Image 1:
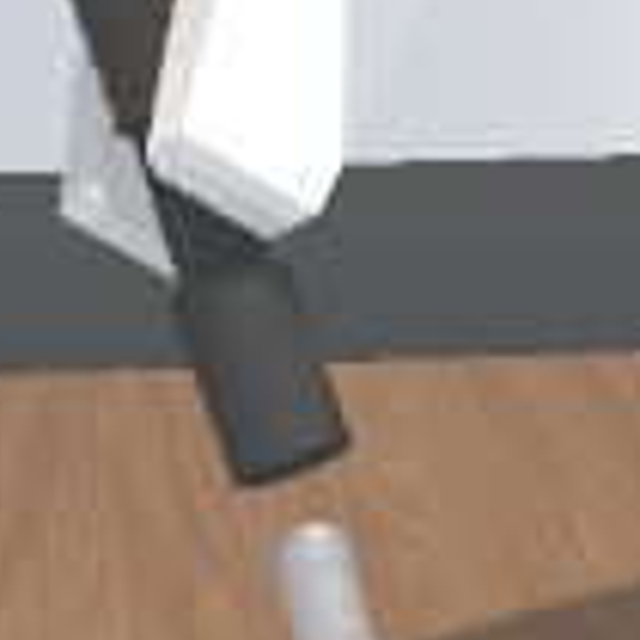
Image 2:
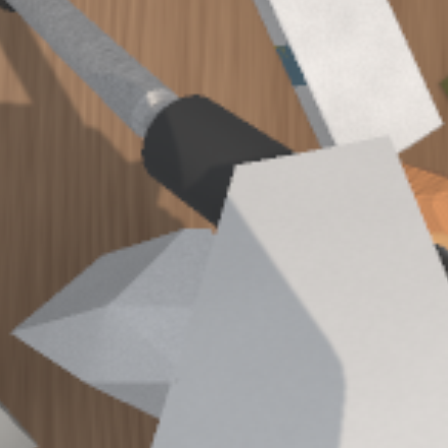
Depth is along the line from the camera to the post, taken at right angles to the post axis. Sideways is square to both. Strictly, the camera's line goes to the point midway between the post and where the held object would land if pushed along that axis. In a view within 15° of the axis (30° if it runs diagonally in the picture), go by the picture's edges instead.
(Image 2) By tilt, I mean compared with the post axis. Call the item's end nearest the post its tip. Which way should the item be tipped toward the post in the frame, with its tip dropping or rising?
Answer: rising

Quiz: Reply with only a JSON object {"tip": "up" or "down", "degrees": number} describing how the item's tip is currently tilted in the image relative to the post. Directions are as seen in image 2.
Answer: {"tip": "down", "degrees": 5}

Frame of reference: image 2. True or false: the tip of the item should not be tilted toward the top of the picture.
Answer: False

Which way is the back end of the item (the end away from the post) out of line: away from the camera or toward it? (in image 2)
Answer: Away from the camera
